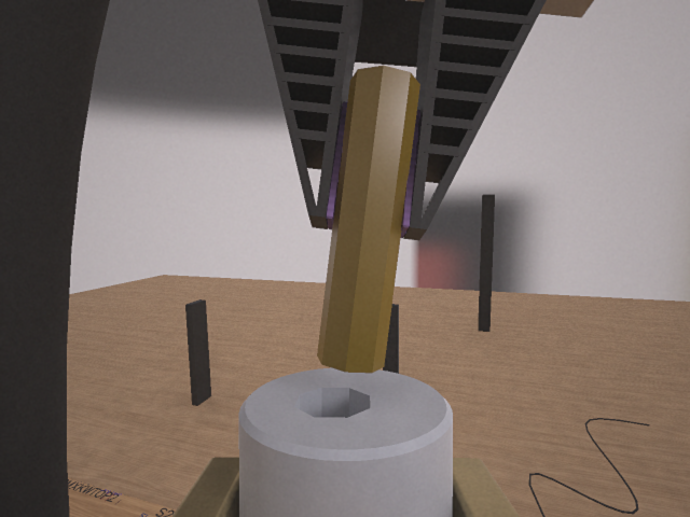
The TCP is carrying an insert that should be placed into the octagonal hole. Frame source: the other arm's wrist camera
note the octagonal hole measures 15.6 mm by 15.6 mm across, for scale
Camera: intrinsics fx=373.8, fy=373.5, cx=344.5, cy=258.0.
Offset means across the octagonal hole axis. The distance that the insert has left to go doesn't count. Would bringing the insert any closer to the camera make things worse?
No
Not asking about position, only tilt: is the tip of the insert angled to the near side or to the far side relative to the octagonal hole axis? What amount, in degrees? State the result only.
Far side, 1°
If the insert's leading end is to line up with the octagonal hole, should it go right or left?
Left
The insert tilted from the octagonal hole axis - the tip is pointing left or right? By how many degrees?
Left, 7°
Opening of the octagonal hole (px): x=333, y=401
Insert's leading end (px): x=350, y=361
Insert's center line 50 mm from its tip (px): x=378, y=132
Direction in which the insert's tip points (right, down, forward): [-0.12, 0.99, 0.04]
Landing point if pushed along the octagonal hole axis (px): x=350, y=396
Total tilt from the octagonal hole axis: 7°
